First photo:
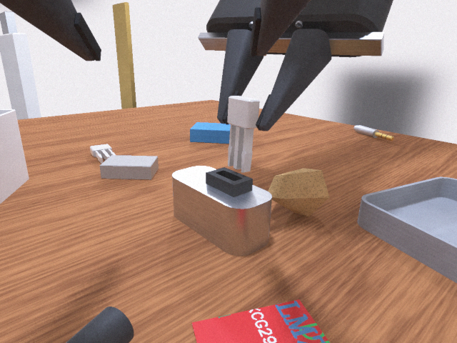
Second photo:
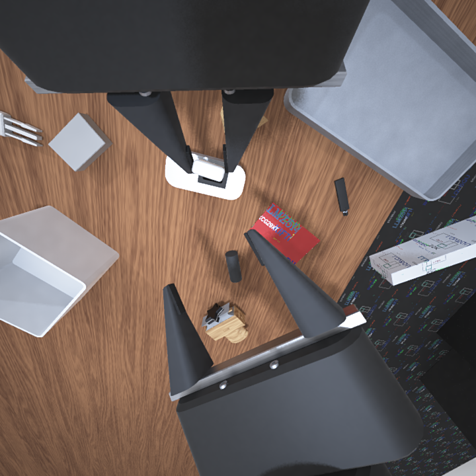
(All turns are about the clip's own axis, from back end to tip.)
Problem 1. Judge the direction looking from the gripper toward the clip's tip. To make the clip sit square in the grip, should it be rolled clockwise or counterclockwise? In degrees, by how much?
20° counterclockwise
